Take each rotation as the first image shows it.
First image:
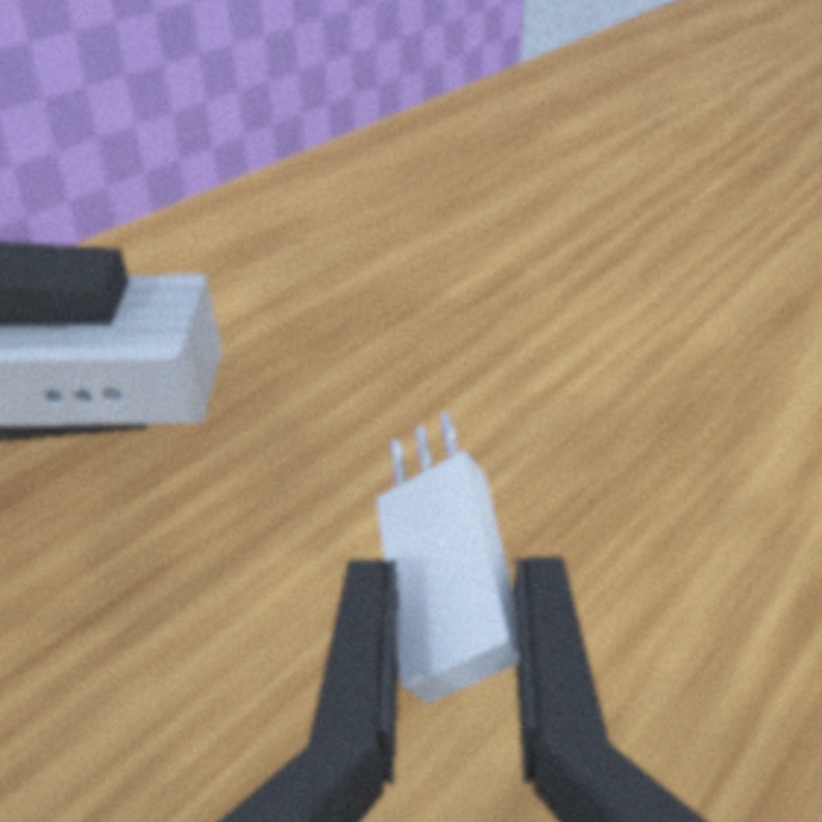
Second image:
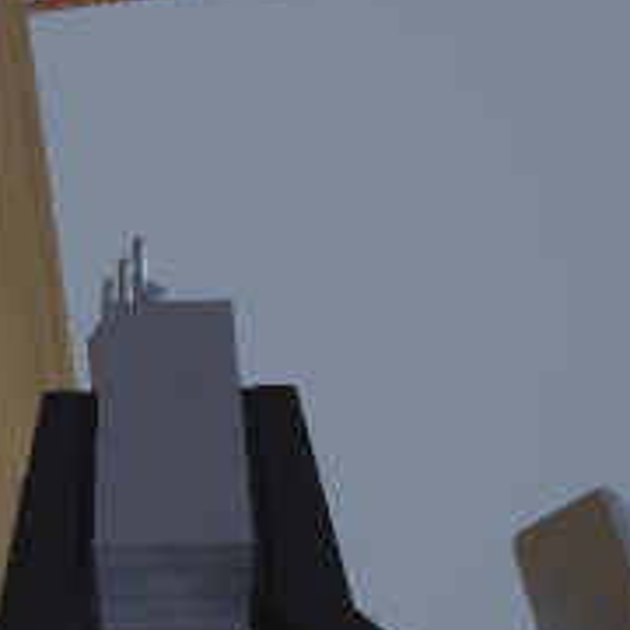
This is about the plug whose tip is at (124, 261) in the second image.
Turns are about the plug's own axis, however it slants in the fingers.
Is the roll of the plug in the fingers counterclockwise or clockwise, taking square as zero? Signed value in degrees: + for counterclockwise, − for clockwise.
+29

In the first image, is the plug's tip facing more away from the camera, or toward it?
away
